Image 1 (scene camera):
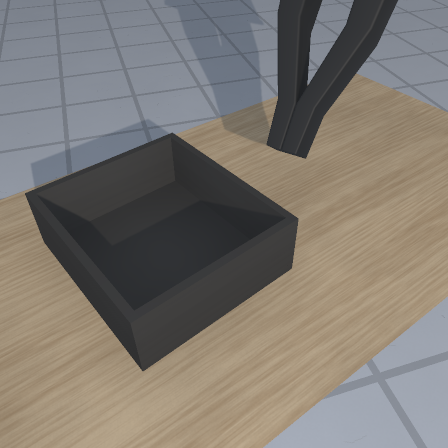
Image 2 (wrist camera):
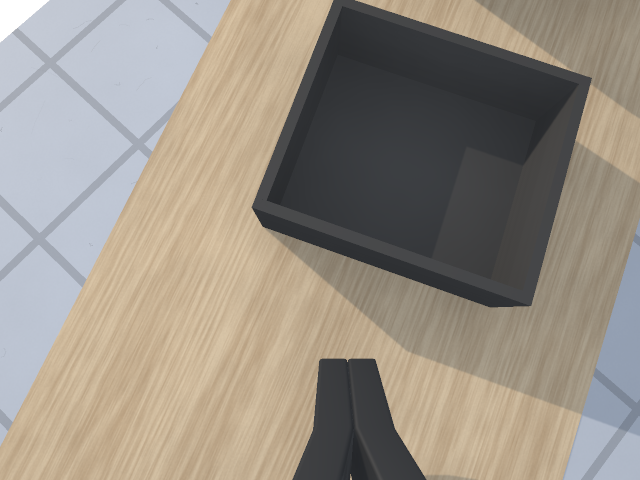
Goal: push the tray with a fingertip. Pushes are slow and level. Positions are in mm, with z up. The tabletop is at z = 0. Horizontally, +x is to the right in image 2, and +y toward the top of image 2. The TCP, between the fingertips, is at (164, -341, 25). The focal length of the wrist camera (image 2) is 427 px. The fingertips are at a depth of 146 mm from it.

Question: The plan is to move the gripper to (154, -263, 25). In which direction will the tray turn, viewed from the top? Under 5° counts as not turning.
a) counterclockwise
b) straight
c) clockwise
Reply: c

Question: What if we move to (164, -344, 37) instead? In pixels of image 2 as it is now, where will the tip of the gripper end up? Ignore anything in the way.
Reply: (349, 398)

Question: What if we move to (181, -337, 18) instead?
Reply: (391, 368)
